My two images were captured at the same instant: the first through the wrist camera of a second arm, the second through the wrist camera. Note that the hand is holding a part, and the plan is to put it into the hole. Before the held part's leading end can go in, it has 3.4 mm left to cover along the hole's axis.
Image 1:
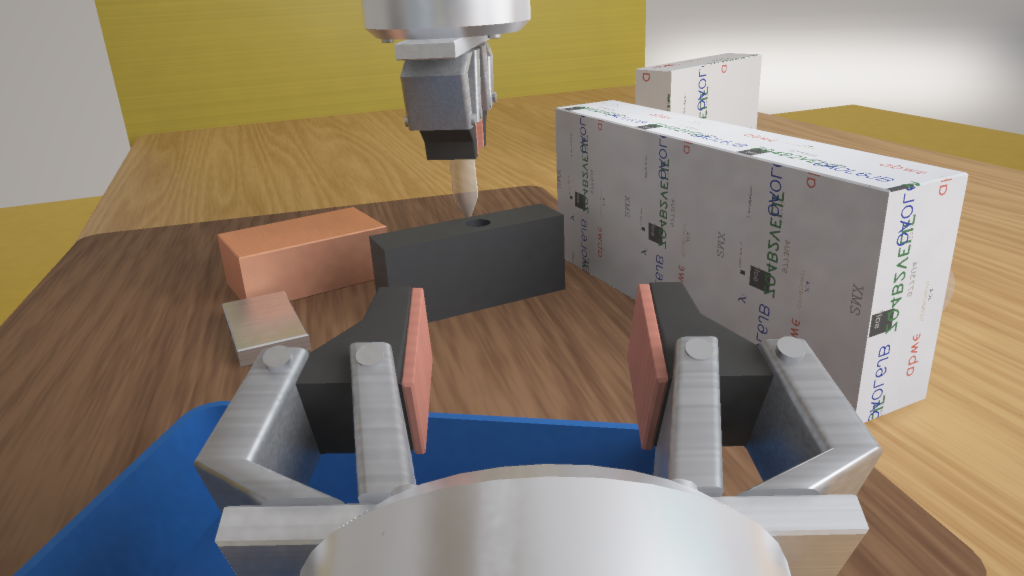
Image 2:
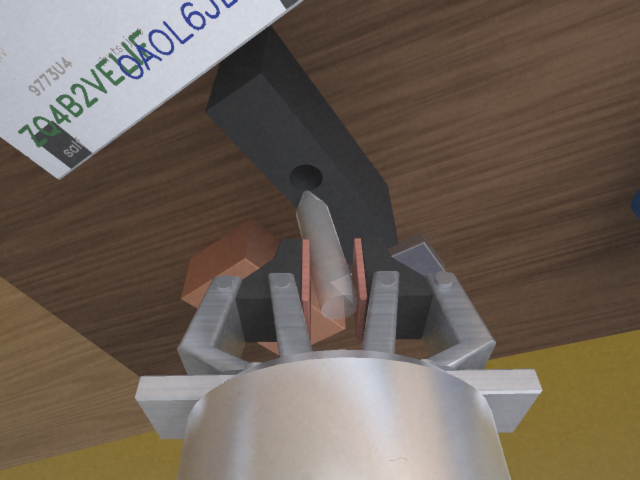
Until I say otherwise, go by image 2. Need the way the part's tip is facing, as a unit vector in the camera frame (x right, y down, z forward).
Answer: [-0.21, -0.70, 0.69]
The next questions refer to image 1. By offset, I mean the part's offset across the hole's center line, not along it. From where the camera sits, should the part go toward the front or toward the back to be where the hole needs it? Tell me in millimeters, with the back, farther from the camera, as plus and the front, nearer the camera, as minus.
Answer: -1 mm
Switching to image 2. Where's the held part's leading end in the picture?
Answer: (306, 193)
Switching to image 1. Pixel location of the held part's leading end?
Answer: (468, 216)
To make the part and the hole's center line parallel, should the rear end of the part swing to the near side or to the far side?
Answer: far side
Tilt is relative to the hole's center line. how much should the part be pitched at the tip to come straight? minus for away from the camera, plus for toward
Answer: +10.8°
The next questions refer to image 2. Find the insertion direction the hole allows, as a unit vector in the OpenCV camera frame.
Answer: [-0.02, -0.71, 0.70]
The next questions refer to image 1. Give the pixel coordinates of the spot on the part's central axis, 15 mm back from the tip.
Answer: (464, 186)
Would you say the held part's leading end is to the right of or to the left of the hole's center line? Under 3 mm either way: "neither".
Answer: left
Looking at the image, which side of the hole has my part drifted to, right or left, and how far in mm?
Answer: Left, 4 mm
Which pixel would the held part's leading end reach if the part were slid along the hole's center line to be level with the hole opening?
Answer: (468, 223)
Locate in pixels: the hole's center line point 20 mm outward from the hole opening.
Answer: (475, 180)
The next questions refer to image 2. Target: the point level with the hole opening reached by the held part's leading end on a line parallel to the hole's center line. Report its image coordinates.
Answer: (306, 187)
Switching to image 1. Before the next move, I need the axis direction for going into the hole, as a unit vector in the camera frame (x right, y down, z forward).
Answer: [0.05, 0.92, 0.38]
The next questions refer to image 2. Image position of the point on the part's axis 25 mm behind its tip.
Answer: (321, 243)
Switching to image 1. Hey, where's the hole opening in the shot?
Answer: (478, 222)
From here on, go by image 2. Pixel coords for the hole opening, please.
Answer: (306, 178)
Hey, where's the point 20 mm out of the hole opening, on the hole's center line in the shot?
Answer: (305, 216)
